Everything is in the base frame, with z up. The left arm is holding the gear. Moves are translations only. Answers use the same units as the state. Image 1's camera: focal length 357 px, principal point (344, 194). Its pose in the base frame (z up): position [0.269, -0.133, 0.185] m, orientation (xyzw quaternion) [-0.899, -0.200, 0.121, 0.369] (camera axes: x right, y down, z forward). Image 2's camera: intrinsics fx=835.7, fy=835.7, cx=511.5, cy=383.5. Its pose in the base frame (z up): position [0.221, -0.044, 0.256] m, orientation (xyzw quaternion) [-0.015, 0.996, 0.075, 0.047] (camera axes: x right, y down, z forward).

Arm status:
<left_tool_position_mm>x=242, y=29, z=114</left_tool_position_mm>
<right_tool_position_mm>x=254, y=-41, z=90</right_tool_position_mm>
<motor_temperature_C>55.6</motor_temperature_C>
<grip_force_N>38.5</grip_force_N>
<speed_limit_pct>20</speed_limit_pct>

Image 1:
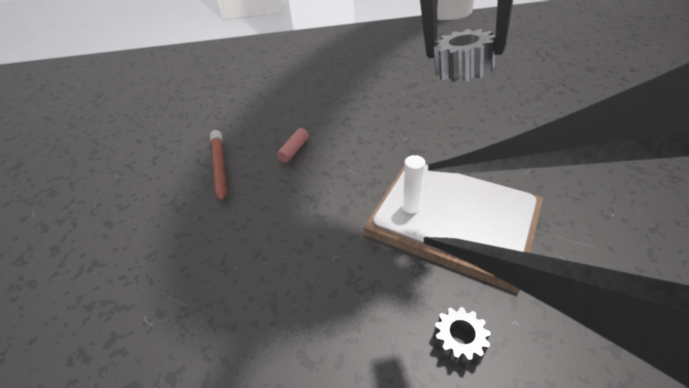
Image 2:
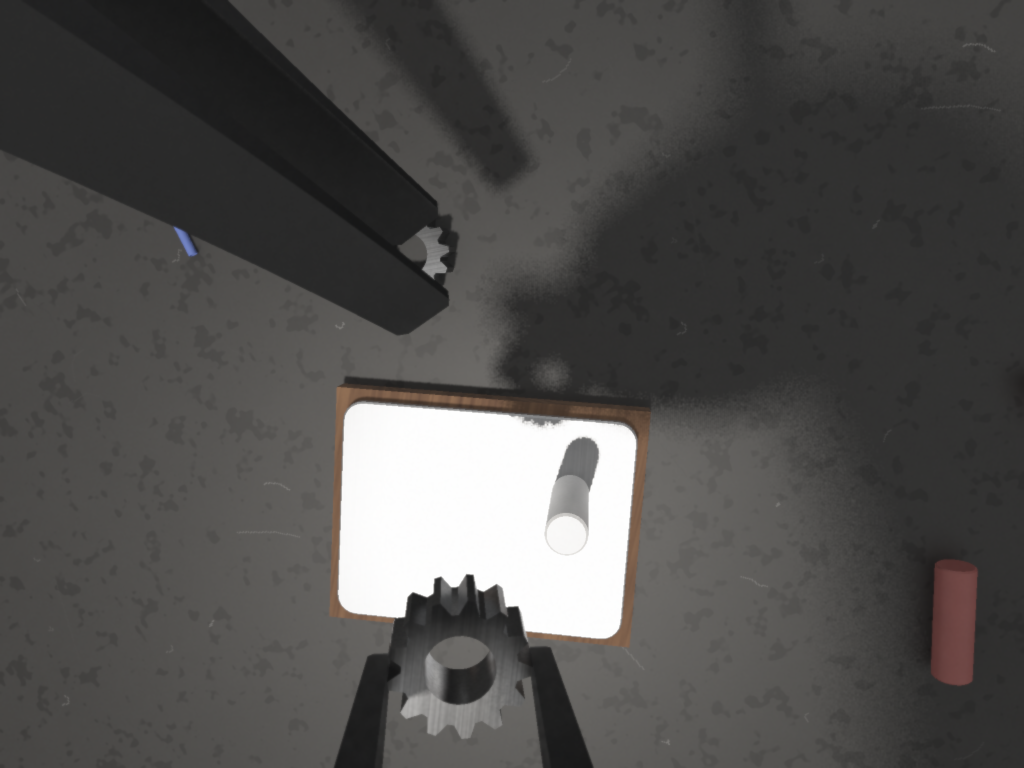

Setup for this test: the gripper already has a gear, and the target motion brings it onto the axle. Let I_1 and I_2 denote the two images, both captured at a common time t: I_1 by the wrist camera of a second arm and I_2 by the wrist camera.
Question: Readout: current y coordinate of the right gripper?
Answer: -41 mm
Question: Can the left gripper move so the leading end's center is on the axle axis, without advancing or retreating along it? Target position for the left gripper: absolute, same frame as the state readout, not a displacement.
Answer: x=224, y=28, z=114
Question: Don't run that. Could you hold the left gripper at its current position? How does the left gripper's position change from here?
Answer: x=0, y=0, z=0
